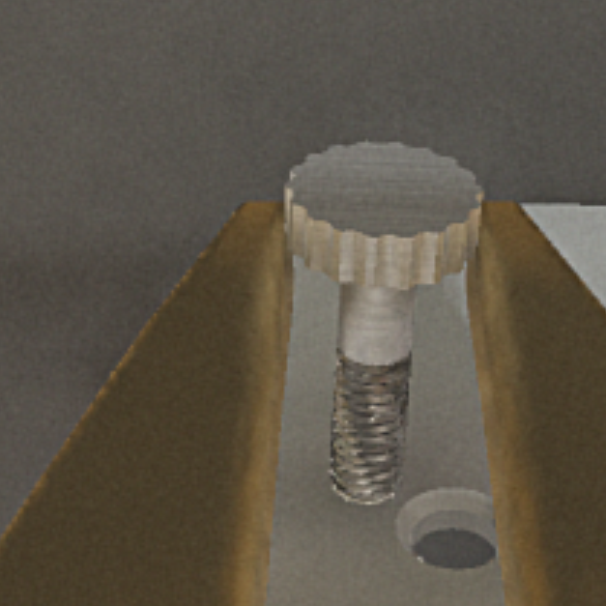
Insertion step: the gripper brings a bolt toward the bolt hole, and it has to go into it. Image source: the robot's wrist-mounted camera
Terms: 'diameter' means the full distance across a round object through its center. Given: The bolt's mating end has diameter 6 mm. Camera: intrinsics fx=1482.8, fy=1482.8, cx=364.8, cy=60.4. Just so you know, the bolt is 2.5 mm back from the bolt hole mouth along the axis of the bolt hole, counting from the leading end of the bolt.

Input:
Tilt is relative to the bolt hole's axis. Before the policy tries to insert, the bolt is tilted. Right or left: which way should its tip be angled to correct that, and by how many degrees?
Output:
Right, 3 degrees
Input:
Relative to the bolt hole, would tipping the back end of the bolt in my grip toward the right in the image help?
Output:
No
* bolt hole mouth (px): (455, 527)
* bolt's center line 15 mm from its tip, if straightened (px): (365, 323)
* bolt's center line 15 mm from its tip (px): (375, 326)
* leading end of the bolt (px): (365, 482)
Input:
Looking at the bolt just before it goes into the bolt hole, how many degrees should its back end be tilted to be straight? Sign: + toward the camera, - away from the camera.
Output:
-2°
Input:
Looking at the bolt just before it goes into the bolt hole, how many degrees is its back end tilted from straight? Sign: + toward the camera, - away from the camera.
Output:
+2°
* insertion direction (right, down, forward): [0.00, 0.92, 0.39]
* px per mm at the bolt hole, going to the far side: 8.5
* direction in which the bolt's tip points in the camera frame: [-0.05, 0.91, 0.41]
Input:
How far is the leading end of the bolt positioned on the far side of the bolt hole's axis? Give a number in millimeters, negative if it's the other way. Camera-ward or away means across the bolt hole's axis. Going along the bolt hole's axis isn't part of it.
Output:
2.2
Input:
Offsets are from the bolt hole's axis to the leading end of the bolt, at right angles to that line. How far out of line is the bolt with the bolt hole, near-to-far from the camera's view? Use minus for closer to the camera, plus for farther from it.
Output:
+2.2 mm
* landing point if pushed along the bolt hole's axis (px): (365, 507)
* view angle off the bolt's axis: 50°
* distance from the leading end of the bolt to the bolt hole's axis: 7.5 mm
